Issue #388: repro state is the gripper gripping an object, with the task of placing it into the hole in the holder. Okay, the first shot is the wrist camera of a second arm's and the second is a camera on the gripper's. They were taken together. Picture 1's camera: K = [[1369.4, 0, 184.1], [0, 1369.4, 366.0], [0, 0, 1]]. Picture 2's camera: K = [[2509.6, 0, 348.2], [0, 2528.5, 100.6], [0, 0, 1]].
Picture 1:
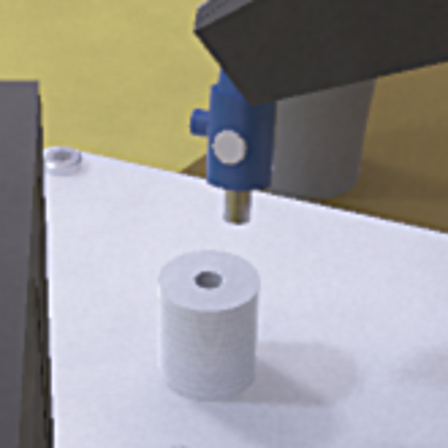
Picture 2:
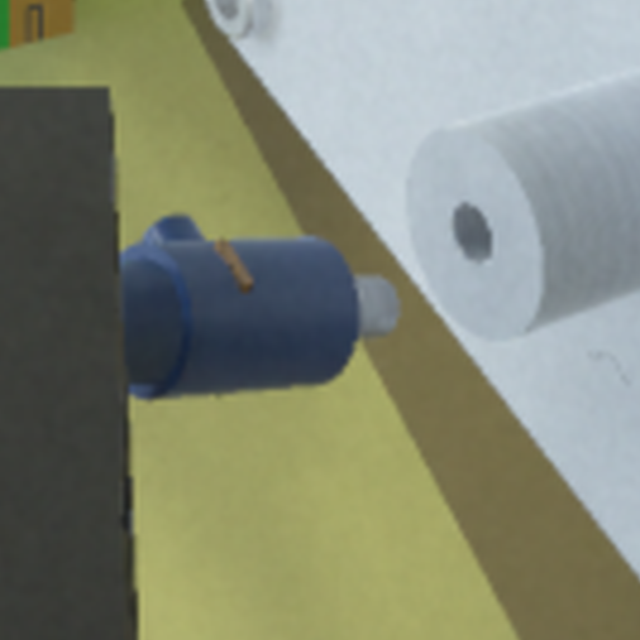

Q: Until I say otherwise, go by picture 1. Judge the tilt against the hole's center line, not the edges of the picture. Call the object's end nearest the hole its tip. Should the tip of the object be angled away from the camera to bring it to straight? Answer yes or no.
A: yes
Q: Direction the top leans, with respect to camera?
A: Away from the camera.
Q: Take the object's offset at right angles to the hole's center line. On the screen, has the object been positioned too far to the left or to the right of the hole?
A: It has been positioned too far to the right.
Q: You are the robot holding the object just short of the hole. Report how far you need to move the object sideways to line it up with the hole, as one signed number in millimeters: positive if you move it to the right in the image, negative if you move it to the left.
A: -3.5 mm
